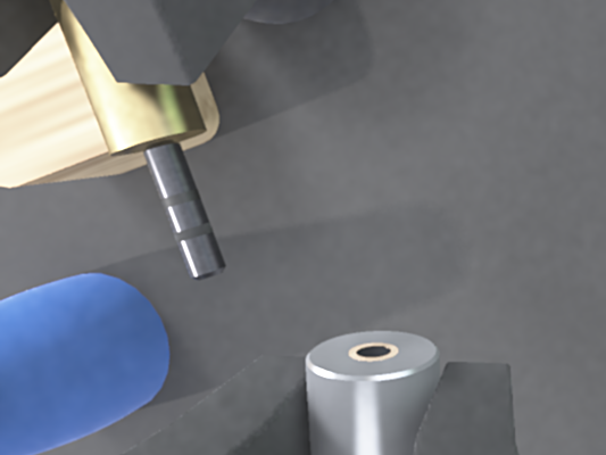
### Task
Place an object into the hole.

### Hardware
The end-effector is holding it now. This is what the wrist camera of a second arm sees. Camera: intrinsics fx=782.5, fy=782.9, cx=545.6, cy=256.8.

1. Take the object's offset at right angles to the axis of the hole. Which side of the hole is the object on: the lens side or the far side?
the lens side

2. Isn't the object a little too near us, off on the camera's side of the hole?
Yes

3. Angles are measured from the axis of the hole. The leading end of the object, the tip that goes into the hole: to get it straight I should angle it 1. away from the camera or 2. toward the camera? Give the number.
1

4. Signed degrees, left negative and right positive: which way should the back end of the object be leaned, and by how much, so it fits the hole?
+16°

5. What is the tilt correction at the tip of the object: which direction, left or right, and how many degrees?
Left, 16°

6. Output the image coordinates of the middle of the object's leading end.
(210, 276)

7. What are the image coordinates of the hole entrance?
(373, 351)

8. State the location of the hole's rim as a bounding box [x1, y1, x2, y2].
[355, 345, 391, 358]

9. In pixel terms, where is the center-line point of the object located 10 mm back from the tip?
(174, 181)

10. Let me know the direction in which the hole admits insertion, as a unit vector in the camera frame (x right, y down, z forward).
[-0.02, 0.97, 0.24]

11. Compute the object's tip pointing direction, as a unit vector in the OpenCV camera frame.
[0.29, 0.94, 0.16]

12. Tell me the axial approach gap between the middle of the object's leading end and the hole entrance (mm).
11.5

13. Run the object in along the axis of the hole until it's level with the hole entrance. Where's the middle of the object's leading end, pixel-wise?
(219, 382)
